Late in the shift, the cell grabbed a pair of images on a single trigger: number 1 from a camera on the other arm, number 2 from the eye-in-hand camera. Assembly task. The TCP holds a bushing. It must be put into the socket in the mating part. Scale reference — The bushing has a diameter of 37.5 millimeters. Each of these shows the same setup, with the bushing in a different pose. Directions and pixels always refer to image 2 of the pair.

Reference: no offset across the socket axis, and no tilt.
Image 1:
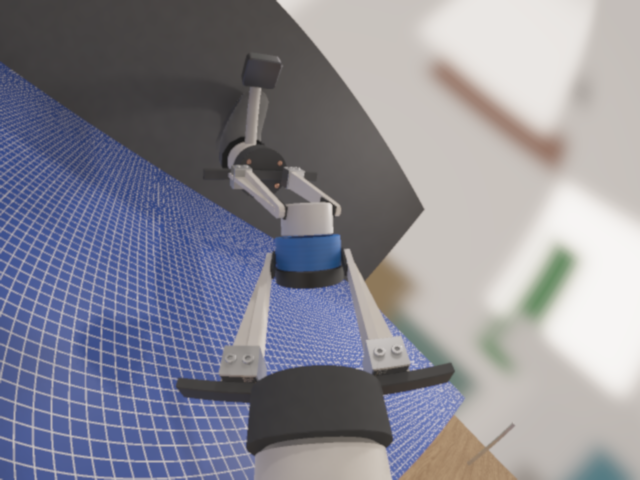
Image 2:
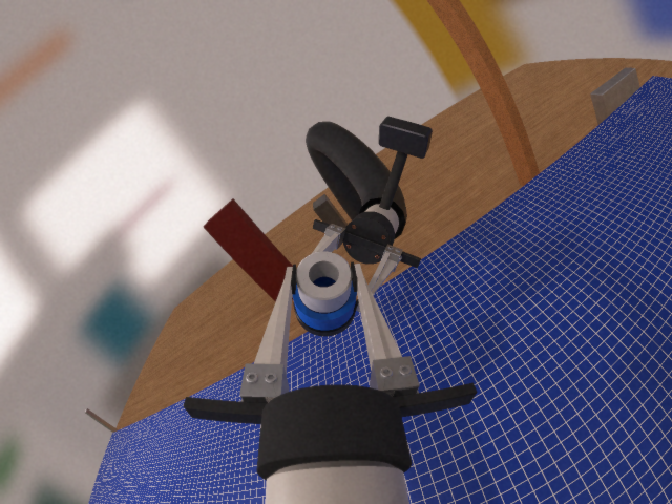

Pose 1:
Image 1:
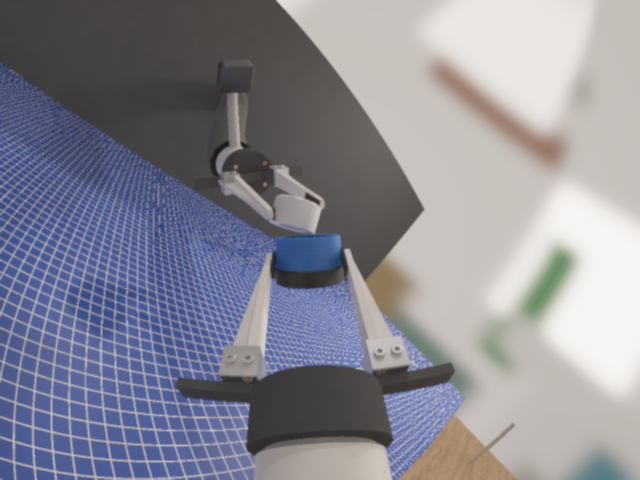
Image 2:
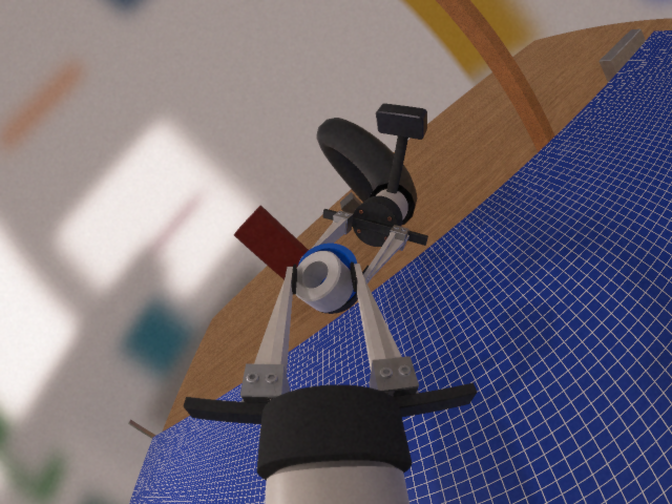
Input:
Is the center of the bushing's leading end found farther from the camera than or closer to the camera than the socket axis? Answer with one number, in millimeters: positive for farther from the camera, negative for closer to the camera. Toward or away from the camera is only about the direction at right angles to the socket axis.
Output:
-21.2
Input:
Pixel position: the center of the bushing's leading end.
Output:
(330, 287)
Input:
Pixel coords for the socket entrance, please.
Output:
(326, 267)
